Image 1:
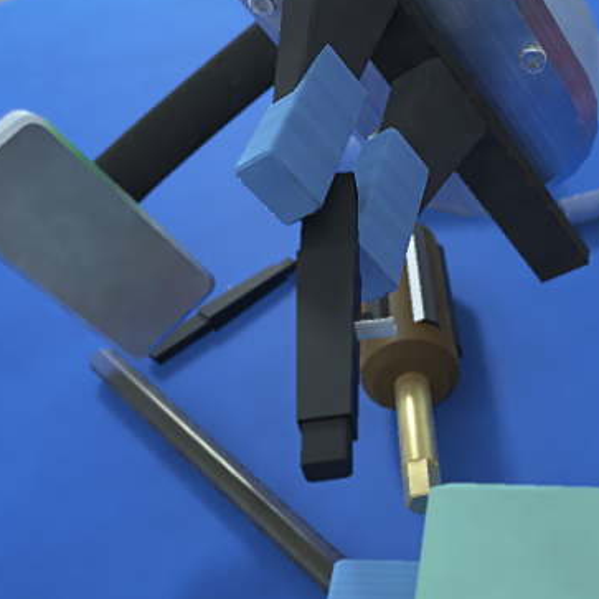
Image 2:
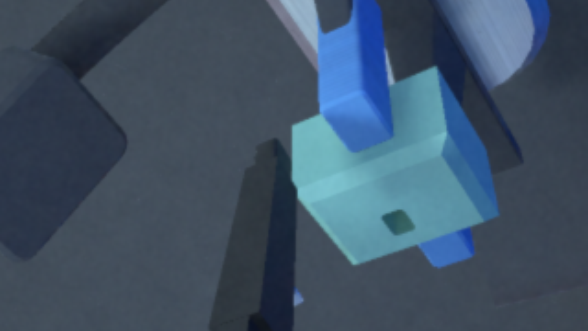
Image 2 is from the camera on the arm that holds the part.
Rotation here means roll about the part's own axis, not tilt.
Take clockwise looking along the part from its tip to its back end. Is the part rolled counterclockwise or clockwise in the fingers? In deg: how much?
clockwise, 29.9°
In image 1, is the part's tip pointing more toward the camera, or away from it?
toward
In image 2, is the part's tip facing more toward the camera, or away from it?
away
